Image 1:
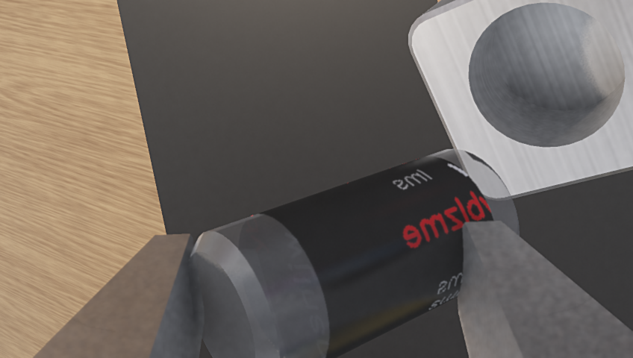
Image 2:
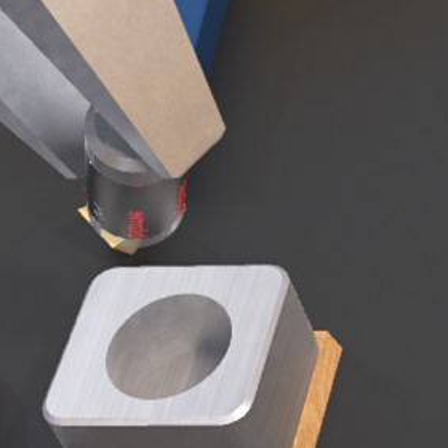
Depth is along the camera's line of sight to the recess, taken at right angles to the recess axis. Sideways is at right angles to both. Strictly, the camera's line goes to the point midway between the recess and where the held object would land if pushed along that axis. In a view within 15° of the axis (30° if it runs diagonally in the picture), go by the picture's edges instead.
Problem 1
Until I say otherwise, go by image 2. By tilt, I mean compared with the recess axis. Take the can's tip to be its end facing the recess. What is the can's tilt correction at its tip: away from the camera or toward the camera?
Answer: The tip needs 26° toward the camera.

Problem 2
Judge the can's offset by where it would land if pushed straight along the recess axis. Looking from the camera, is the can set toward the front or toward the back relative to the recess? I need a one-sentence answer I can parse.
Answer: It is set toward the back.

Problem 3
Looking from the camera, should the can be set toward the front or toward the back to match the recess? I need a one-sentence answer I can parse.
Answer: It should be set toward the front.

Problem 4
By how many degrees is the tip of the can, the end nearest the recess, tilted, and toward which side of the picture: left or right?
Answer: 10° to the left

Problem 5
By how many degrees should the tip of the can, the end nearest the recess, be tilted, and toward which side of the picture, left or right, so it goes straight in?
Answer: 10° to the right

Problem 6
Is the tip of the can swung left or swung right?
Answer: It's swung left.

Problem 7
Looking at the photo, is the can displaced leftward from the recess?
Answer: No

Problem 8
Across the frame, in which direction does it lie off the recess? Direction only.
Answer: right
